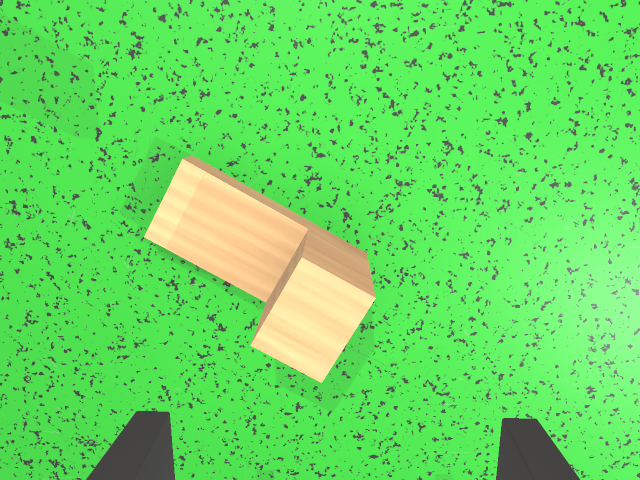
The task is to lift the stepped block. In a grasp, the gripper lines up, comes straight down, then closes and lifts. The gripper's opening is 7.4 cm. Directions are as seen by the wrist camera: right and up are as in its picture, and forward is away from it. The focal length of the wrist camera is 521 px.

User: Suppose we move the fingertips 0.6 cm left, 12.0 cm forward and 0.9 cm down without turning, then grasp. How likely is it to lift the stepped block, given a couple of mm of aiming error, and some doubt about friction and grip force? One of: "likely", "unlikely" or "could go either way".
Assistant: unlikely
